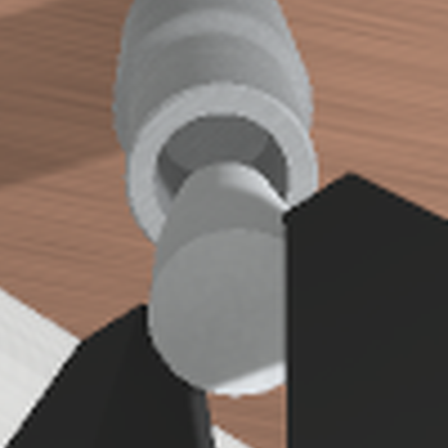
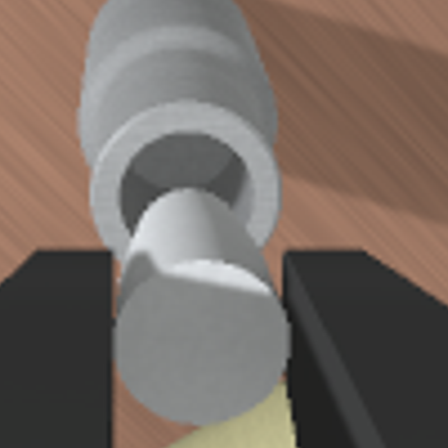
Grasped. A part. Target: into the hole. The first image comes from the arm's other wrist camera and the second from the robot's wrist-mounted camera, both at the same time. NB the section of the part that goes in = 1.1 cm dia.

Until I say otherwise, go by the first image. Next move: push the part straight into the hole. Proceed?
Yes. It's lined up and straight, so slide it straight in.
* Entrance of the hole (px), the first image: (221,180)
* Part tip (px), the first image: (225,213)
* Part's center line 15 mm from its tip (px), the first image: (232,276)
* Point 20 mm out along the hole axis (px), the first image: (230,253)
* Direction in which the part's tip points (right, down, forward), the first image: [0.00, -0.35, 0.94]
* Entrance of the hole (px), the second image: (186,197)
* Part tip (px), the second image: (188,239)
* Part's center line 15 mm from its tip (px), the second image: (196,305)
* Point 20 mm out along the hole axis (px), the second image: (195,274)
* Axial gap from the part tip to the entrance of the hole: 10.9 mm
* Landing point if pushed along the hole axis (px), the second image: (184,200)
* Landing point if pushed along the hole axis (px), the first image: (221,176)
